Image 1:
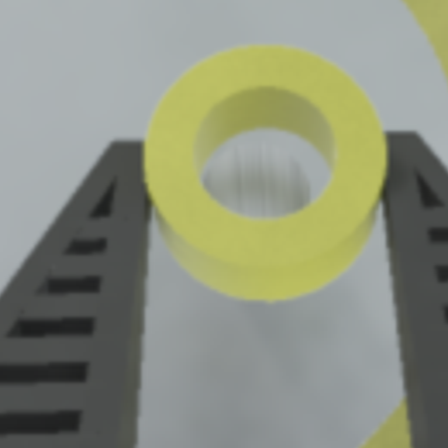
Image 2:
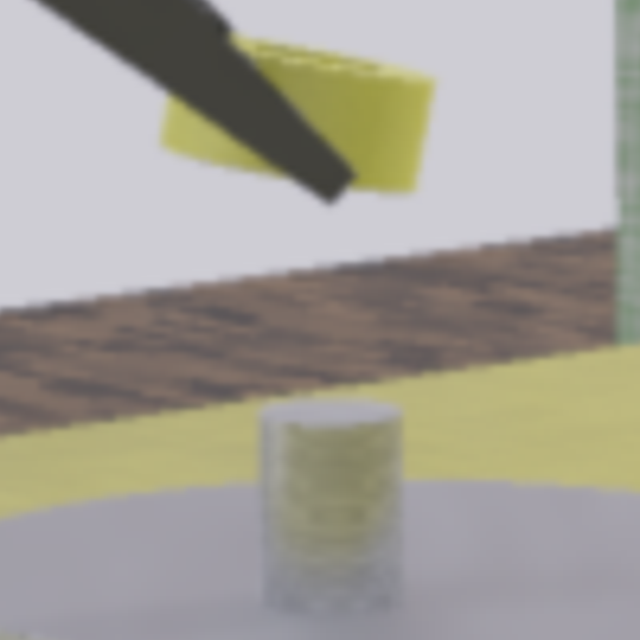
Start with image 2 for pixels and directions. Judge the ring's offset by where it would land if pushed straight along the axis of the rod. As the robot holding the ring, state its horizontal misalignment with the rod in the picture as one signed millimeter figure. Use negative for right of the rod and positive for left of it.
+4.0 mm
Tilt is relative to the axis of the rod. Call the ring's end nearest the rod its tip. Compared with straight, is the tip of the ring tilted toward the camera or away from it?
The tip is tilted 3° toward the camera.
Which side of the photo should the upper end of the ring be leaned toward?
The left.
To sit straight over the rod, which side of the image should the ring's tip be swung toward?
Right
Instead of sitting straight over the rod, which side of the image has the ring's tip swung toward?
Left
